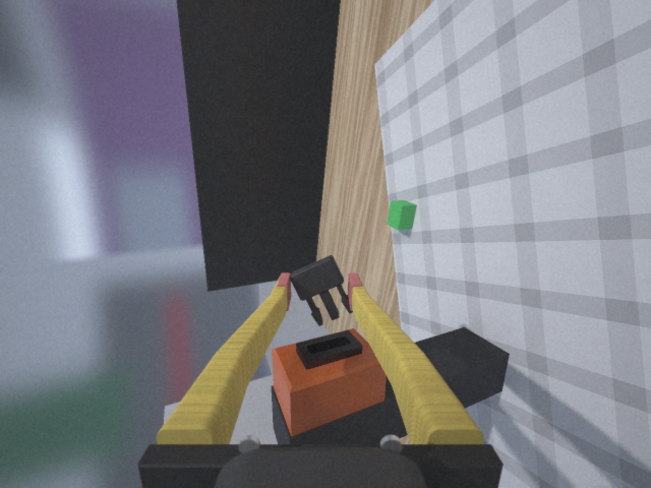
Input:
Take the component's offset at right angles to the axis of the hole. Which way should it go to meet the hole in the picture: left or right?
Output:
Left
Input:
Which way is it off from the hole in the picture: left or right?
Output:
Right
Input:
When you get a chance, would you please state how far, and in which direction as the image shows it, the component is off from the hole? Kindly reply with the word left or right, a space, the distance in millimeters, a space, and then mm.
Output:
right 4.2 mm
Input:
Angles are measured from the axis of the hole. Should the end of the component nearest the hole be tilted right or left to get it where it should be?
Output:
left
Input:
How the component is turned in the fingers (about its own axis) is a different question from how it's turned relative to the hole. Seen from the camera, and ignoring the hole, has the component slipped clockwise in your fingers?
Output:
Yes
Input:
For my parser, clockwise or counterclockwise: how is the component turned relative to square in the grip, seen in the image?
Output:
clockwise
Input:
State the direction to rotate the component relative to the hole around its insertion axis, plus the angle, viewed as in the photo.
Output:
counterclockwise, 25°
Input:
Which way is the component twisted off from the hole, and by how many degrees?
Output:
Clockwise, 25°
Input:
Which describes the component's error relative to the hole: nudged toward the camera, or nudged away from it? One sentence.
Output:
It's nudged away from the camera.
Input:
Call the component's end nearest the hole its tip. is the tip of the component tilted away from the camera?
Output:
no
